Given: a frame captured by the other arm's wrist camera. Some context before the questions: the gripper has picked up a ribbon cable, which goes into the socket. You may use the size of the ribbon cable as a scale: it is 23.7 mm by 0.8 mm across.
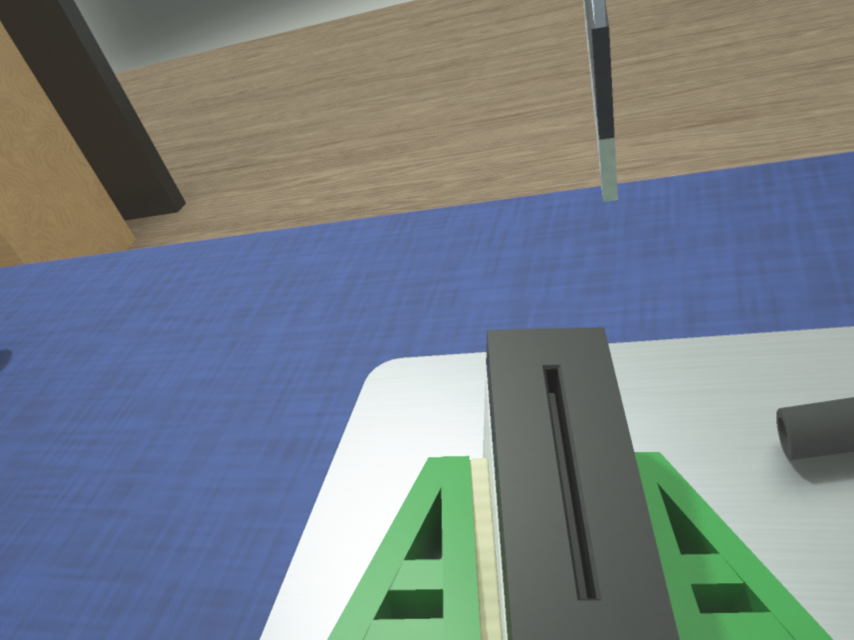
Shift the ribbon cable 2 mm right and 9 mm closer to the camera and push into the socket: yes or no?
No. Tilt the ribbon cable's tail end 11° right and 3° farther from the camera, pivoting on its leading end. Twist it 6° counterclockwise, as seen from its tail end. Then make that move, and push it straight in.
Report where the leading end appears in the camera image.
x=598, y=96
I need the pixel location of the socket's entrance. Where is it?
x=568, y=467
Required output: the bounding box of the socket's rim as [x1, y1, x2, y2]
[545, 366, 597, 597]
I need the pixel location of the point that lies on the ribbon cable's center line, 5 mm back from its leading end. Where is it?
x=594, y=23
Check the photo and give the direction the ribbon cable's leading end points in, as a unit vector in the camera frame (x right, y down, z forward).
[0.22, 0.67, 0.71]
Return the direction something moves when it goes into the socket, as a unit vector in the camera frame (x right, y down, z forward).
[0.02, 0.69, 0.72]
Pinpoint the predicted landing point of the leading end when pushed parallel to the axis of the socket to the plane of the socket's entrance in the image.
x=557, y=389
